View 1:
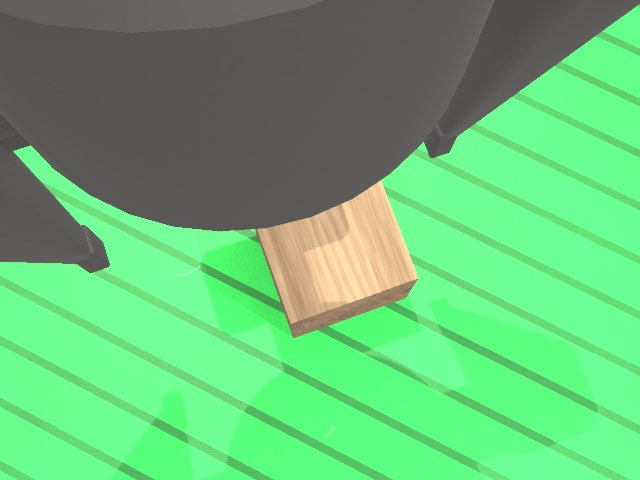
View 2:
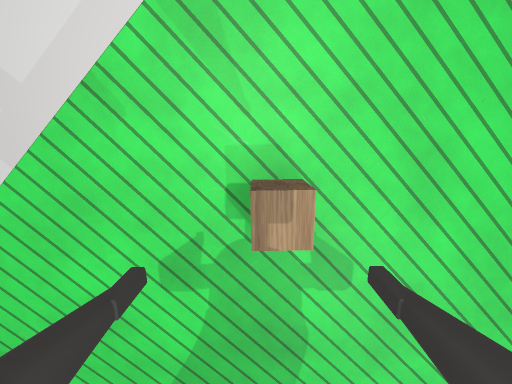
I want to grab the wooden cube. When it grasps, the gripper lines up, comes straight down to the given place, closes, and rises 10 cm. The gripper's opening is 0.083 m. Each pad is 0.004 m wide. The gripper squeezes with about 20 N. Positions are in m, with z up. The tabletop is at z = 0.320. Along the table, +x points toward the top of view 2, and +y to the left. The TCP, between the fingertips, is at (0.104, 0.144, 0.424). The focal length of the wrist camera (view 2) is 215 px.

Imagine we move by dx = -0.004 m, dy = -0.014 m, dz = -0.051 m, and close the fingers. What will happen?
The fingers miss it, and close on air.

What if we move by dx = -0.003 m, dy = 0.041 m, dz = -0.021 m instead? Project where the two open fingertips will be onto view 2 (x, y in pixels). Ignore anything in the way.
(83, 253) and (257, 252)

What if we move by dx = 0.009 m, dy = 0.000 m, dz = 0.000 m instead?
(144, 254) and (370, 252)

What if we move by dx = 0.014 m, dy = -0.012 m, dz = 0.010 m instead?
(164, 253) and (425, 251)

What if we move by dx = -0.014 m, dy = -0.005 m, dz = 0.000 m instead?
(164, 307) and (376, 306)

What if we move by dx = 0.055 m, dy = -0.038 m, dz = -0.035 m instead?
(249, 128) and (423, 127)

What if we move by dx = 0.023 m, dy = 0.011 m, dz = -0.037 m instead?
(155, 193) and (314, 192)
